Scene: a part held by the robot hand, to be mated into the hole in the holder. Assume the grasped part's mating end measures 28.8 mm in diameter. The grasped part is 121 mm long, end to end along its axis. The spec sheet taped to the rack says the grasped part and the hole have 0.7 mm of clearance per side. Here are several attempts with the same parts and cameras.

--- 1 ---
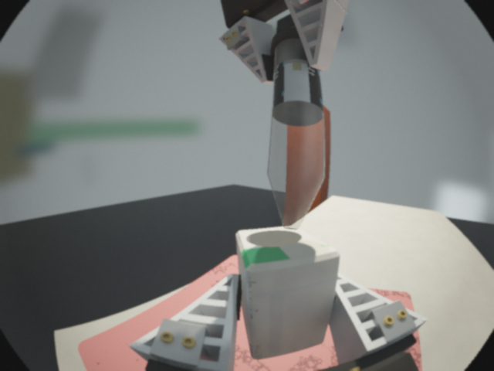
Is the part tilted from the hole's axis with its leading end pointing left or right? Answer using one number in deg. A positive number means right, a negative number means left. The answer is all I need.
-7

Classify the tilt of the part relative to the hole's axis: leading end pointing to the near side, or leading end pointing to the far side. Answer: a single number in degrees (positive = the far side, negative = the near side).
-8

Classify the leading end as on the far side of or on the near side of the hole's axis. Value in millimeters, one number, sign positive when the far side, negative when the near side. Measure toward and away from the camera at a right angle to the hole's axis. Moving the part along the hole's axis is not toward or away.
-6.8

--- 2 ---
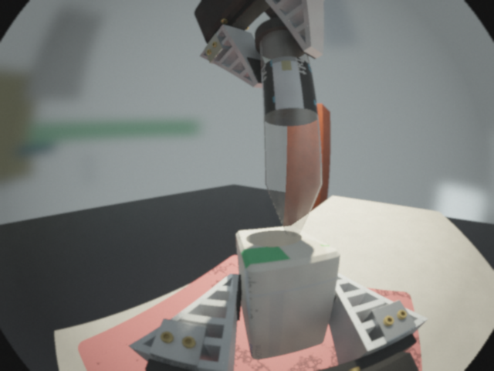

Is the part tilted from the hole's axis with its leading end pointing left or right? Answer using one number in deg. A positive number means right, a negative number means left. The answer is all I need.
-2

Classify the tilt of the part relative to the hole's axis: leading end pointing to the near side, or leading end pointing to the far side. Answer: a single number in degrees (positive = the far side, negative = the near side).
1

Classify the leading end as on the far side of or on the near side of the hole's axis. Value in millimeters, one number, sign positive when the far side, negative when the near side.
-1.4

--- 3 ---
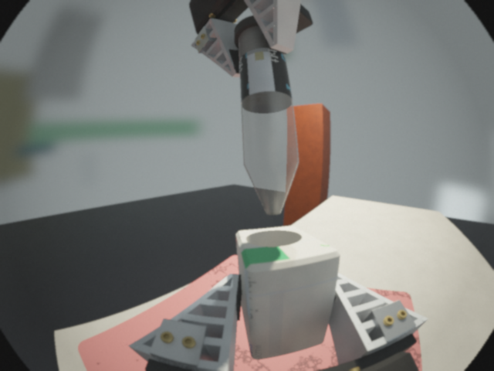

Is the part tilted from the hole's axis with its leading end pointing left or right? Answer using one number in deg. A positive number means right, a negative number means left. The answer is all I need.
0

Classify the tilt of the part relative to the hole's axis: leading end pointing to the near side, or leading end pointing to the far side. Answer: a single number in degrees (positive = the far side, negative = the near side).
0

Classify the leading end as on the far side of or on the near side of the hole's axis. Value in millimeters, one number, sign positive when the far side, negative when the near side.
0.0

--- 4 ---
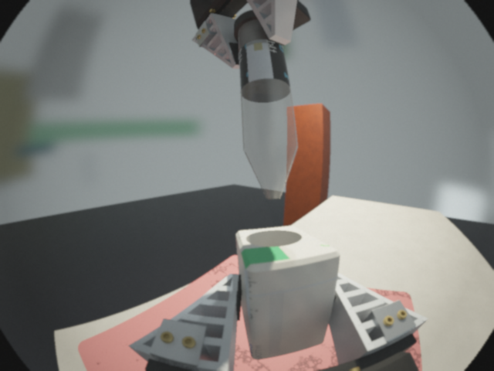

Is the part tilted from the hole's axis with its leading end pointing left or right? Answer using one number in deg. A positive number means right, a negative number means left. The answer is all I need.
0

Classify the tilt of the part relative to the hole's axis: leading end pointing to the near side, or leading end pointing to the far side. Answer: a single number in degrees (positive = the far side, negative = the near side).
0

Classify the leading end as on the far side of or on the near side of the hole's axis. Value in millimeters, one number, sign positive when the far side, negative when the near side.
0.3

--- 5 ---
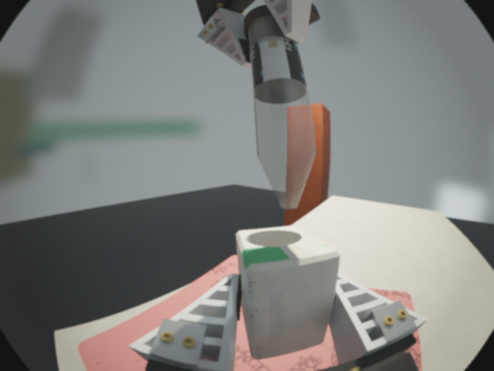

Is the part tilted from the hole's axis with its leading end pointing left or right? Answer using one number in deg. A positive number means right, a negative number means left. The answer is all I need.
0

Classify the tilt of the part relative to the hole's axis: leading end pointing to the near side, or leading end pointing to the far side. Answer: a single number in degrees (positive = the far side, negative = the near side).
0

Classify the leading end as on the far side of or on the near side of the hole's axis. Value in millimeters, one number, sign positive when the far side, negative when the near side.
-5.5

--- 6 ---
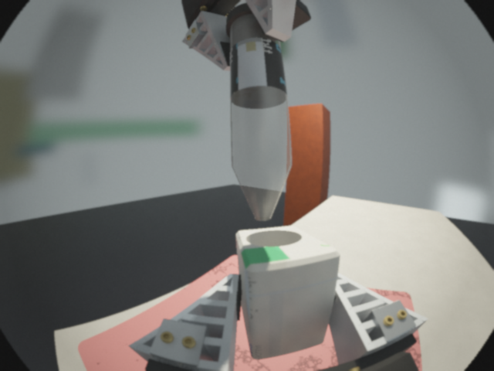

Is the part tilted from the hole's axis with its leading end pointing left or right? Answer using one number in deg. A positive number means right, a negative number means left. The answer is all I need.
-1

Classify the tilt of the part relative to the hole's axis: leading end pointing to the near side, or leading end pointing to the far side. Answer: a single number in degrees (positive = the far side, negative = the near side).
3

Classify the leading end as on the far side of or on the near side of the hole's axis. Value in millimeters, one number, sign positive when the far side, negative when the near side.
-6.0

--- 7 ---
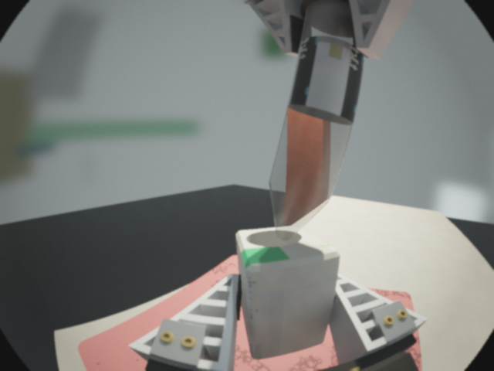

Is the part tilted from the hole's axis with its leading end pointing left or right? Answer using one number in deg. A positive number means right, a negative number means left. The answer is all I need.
-17

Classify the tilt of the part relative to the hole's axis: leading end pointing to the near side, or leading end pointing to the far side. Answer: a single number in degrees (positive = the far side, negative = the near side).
18

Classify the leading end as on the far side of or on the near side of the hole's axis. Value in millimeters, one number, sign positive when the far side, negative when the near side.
-4.1

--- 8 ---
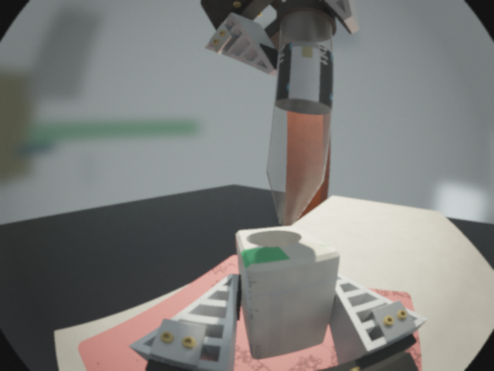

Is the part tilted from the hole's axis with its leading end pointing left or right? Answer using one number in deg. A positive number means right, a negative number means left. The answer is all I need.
-11

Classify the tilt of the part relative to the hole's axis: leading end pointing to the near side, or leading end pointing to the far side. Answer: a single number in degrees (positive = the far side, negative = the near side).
11
